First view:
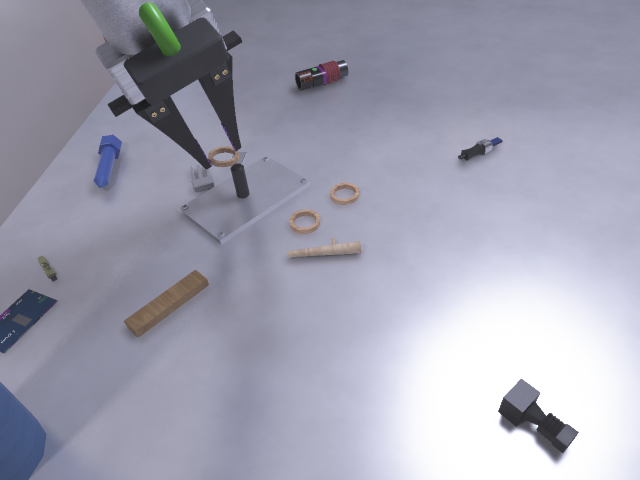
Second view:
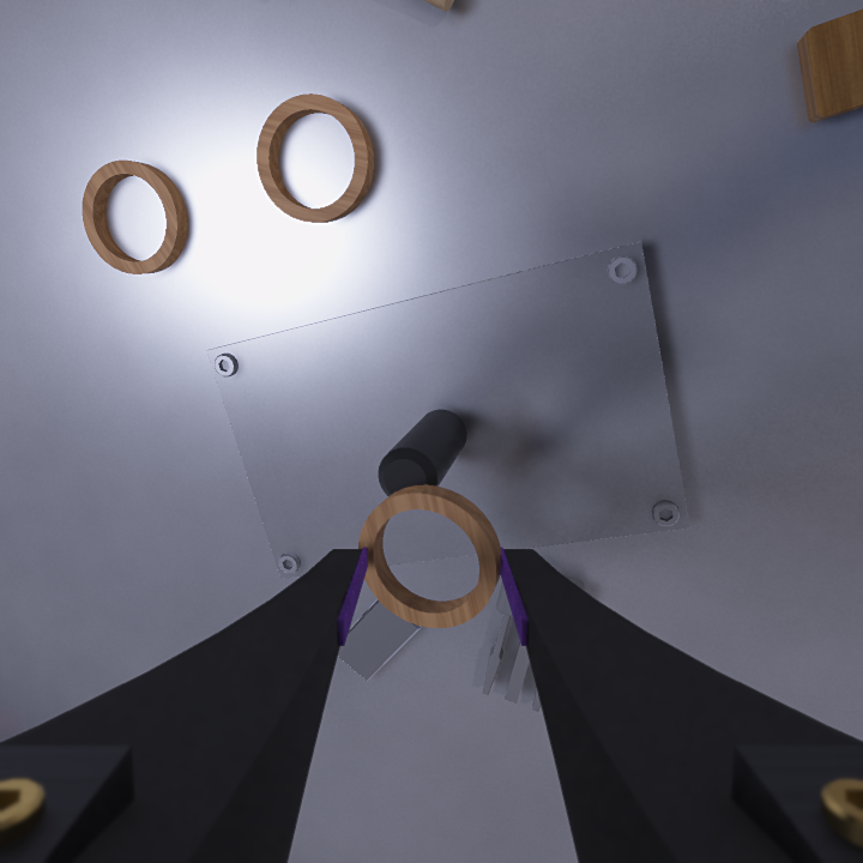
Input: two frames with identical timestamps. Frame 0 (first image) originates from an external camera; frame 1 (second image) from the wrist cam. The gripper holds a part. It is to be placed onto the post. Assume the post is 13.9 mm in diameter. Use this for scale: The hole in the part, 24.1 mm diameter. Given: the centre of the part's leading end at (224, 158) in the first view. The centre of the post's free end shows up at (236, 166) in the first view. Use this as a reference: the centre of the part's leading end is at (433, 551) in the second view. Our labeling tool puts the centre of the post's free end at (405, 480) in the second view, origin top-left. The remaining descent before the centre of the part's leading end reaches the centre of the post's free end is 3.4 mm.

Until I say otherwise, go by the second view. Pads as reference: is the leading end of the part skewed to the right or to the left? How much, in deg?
right, 19°
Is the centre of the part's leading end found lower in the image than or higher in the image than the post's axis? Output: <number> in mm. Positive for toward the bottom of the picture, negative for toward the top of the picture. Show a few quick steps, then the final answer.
Leading end at (433, 551), post at (405, 480)
Gap along the axis ≈ 3.4 mm
Pushed straight on, it lands at (436, 544)
Its miss has a component of 61.6 px toward the bottom of the picture
Scale that way ≈ 4.13 px/mm
Offset = 61.6 / 4.13 = 14.9 mm
Answer: 14.9
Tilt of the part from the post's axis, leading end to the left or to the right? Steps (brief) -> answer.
Leading end at (433, 551)
10 mm back along its center line: (417, 572)
If it were straight, that would be at (421, 573)
The difference has a component of 4.2 px to the left
At about 4.71 px/mm, that's 4.2 / 4.71 = 0.9 mm
Its back end leans asin(0.9 / 10) = 5° that way, so its leading end points to the right
Answer: right
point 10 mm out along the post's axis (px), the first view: (234, 158)
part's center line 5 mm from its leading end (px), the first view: (223, 154)
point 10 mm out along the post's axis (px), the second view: (391, 496)
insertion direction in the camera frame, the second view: [0.24, -0.27, 0.93]
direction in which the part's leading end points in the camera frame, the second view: [0.32, -0.25, 0.91]
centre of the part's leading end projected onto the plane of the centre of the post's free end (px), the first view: (224, 161)
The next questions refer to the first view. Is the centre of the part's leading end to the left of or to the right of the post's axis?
left
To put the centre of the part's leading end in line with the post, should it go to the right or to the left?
right
